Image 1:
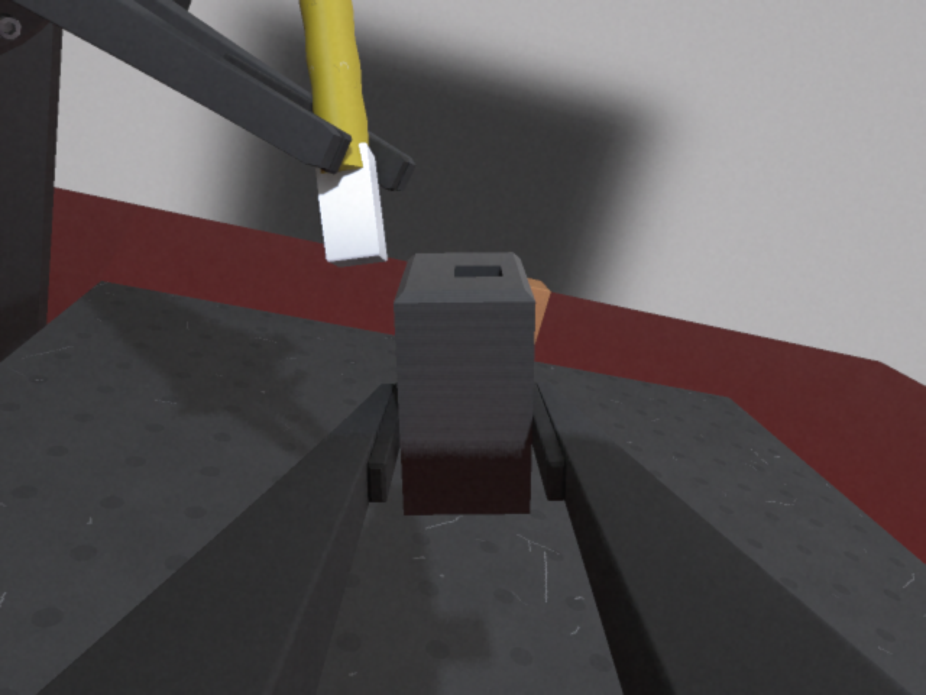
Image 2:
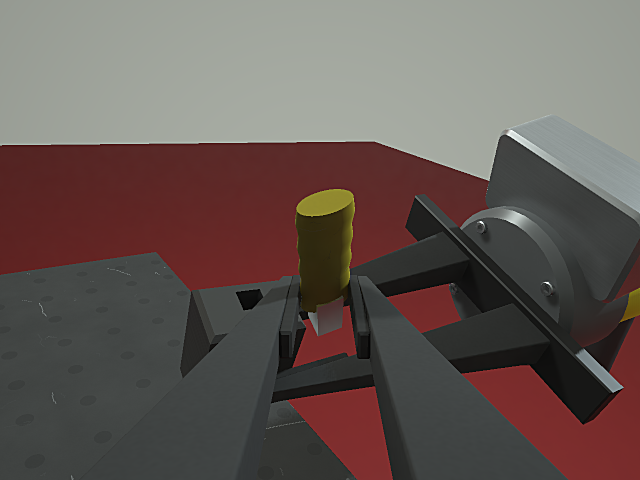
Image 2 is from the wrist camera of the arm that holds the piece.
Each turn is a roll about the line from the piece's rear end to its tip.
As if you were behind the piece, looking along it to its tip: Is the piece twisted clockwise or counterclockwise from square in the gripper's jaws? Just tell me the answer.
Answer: counterclockwise
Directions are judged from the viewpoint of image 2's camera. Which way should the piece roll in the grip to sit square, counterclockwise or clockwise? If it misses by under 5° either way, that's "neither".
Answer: clockwise
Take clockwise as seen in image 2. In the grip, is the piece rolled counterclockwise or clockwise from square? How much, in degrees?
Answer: counterclockwise, 24°
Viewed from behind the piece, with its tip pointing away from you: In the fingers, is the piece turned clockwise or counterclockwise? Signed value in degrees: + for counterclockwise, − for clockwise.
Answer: 24
